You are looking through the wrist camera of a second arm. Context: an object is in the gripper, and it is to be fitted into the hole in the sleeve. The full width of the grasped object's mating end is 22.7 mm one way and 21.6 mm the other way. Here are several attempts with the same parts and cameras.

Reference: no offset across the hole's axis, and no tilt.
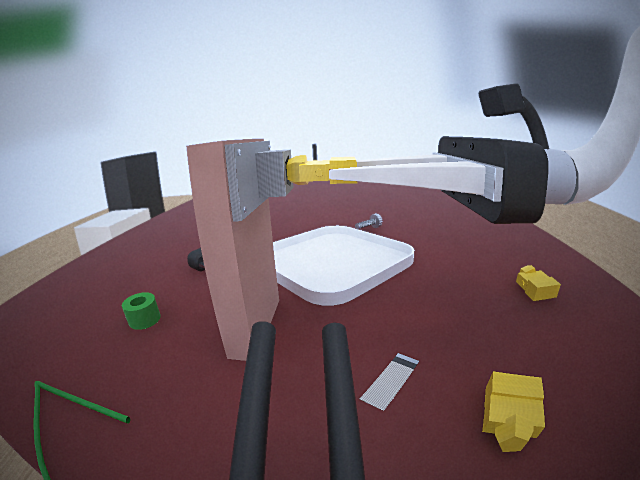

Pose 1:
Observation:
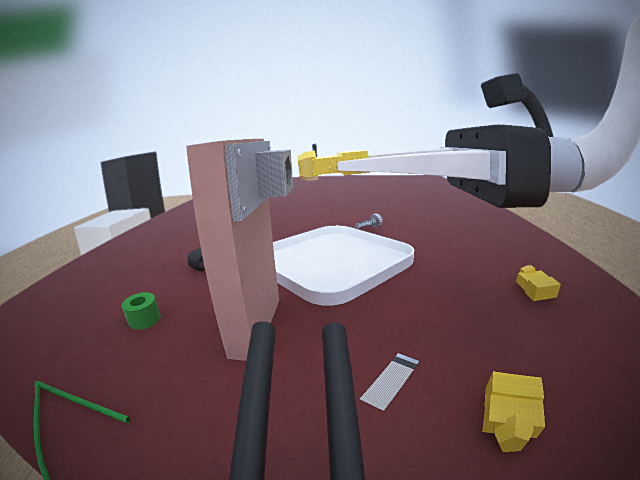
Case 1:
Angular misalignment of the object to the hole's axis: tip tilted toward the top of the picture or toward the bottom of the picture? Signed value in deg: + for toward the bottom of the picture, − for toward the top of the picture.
4

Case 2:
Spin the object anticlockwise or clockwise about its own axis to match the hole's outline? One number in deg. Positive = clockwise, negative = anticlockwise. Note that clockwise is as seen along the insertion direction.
-2

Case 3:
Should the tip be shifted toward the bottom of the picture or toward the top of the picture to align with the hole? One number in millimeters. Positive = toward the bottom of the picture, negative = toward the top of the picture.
2.3
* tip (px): (298, 167)

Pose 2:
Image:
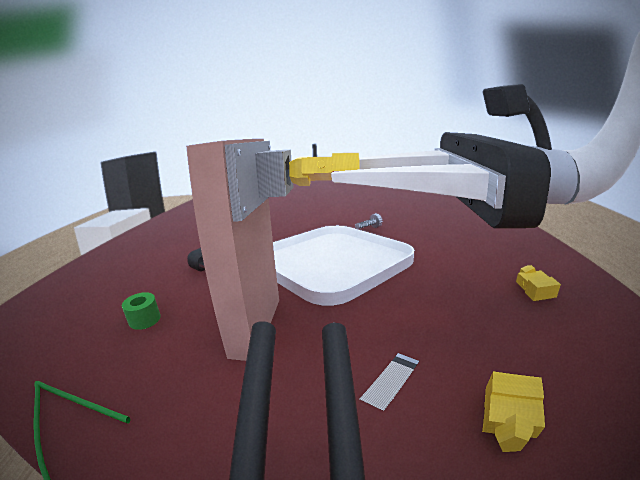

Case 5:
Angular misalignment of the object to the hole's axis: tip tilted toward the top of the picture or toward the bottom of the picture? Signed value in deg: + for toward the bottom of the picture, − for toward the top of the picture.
0

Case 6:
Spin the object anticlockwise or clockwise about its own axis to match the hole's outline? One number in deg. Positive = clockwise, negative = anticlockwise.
-16

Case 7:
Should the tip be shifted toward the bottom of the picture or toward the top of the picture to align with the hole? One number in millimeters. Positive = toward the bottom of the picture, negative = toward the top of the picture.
0.2
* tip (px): (291, 170)

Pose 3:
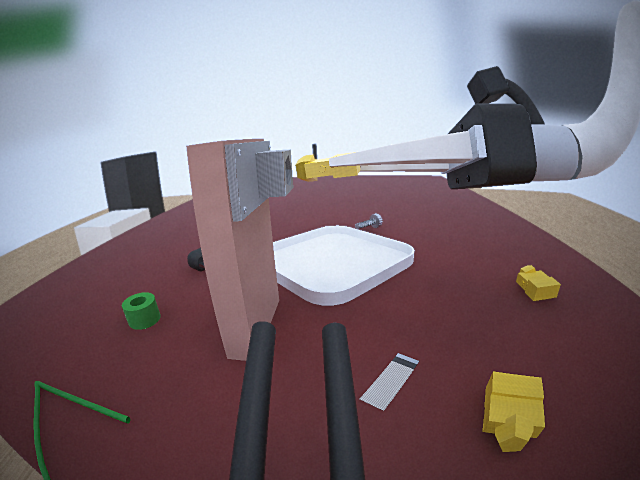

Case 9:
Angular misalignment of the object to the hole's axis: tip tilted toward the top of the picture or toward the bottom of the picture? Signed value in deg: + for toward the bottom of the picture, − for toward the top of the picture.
5

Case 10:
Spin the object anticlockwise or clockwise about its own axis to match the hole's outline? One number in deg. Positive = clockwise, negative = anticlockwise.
0

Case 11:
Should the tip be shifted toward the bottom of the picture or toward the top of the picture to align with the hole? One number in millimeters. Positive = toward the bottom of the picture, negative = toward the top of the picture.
0.5
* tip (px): (298, 170)

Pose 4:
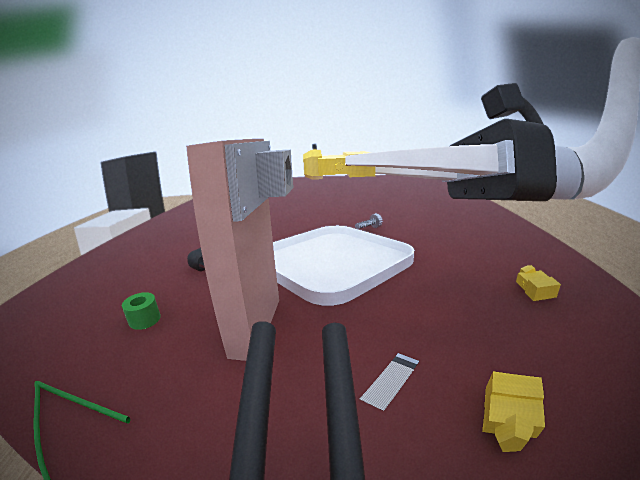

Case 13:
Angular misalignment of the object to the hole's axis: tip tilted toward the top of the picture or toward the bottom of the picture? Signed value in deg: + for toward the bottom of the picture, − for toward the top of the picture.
1

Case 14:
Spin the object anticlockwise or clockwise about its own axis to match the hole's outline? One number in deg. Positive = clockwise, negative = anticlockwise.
0

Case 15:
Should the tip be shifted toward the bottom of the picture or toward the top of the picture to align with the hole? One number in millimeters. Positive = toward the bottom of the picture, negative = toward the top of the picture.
3.5
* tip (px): (303, 165)

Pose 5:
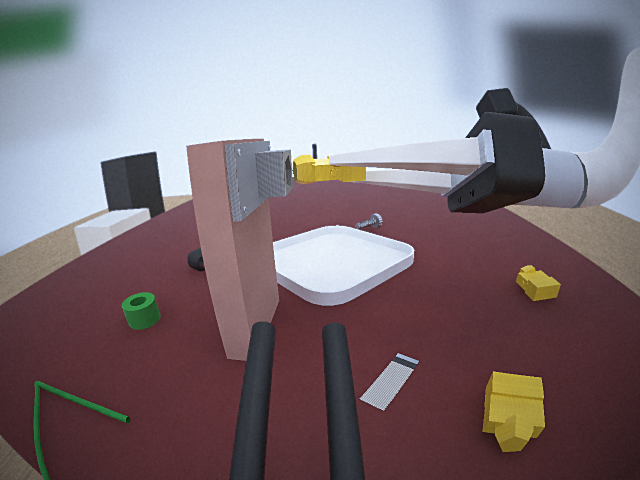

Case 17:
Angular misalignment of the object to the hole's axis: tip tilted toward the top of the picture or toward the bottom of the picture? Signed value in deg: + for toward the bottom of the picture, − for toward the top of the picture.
2

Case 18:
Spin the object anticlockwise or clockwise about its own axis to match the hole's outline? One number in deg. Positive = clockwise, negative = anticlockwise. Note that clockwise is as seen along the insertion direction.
3

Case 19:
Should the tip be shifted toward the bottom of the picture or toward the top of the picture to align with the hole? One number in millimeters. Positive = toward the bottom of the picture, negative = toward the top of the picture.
-0.1
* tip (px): (294, 171)

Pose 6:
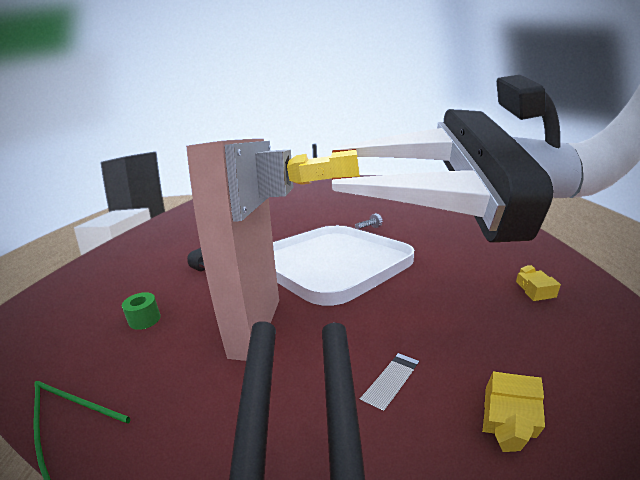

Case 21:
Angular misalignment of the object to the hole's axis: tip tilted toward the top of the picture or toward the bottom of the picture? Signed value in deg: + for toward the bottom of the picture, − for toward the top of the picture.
6

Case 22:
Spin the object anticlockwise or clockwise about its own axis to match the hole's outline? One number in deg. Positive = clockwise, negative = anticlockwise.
3

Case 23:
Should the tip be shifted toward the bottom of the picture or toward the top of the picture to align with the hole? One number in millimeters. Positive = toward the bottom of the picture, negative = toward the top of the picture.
-0.6
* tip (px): (290, 171)
